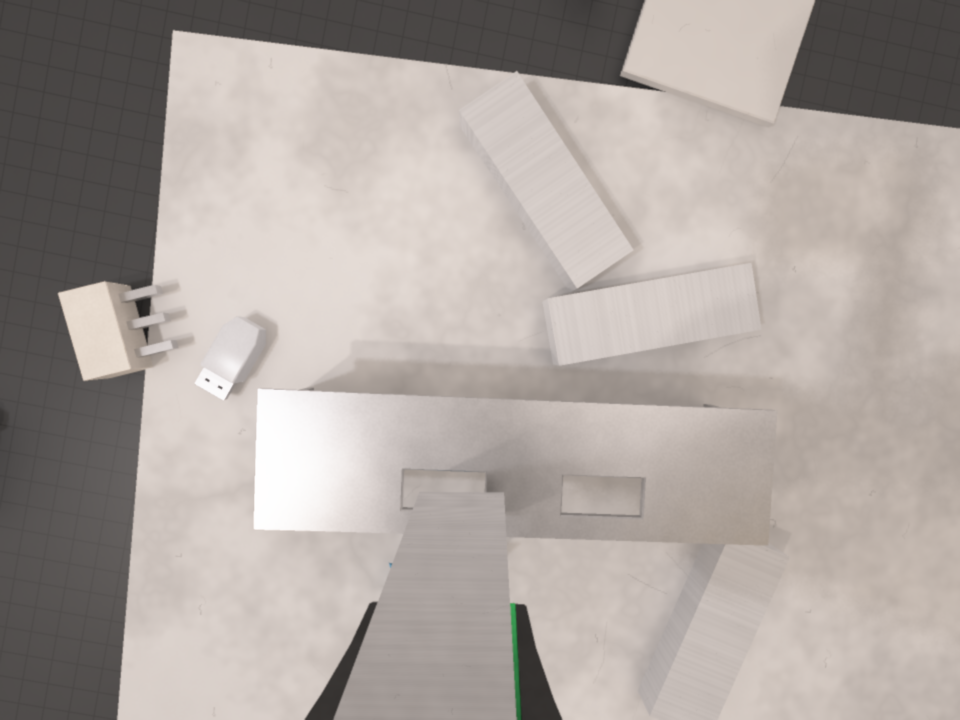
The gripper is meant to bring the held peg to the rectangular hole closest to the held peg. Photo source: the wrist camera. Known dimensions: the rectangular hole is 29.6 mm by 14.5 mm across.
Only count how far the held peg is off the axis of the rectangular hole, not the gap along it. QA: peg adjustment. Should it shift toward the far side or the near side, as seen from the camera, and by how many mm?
Near side, 3.1 mm

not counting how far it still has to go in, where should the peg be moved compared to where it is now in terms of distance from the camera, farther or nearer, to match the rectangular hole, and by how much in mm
nearer, 3.1 mm

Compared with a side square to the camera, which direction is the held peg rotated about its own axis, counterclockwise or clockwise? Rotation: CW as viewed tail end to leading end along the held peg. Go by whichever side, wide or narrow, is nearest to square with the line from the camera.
counterclockwise

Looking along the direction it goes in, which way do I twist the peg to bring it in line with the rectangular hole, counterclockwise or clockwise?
Twist it 3° clockwise.

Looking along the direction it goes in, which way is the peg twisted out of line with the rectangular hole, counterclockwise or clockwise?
It's twisted 3° counterclockwise out of line.

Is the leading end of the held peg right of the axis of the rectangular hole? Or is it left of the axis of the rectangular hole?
right

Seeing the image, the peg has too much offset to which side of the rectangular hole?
The right

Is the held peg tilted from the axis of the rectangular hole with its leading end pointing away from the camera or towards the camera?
towards

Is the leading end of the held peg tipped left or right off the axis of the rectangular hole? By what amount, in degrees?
right, 2°

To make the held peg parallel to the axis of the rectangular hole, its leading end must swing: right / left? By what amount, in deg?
left, 2°
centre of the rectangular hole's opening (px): (443, 491)
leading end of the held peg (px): (461, 510)
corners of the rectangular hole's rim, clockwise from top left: (403, 469), (485, 472), (483, 512), (401, 509)
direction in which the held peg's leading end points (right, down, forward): [0.02, -0.14, 0.99]
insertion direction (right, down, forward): [-0.03, -0.03, 1.00]
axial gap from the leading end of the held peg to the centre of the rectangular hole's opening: 8.4 mm
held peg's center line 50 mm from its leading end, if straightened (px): (456, 597)
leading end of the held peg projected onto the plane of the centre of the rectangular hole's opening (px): (462, 501)
